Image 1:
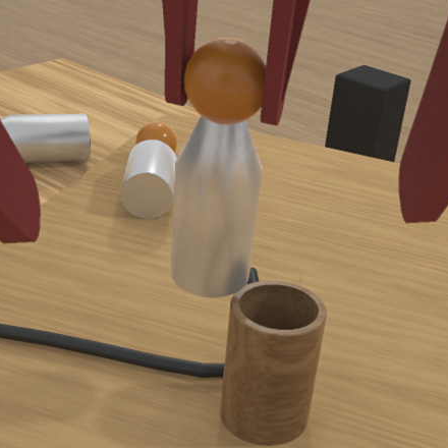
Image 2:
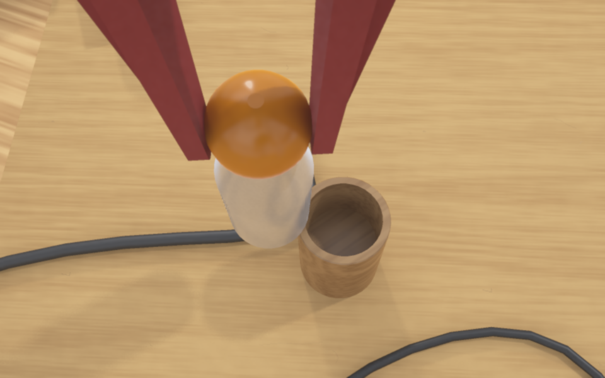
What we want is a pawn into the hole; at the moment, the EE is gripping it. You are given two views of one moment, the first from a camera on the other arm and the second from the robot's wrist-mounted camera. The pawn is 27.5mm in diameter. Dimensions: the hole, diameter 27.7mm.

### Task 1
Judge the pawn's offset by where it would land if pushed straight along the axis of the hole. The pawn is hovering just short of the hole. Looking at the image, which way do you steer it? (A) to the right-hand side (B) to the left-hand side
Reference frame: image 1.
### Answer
A
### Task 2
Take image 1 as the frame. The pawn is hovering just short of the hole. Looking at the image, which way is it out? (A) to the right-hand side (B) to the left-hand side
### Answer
B
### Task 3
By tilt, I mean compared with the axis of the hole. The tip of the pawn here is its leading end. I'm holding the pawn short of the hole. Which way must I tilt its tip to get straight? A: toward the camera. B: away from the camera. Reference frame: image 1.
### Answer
A
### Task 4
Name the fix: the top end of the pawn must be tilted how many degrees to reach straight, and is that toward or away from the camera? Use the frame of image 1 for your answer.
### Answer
7 degrees away from the camera
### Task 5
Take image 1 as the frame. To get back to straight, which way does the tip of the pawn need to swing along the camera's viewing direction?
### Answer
Toward the camera
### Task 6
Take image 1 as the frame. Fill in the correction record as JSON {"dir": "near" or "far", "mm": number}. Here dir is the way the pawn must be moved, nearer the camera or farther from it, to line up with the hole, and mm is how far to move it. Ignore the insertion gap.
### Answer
{"dir": "near", "mm": 7}
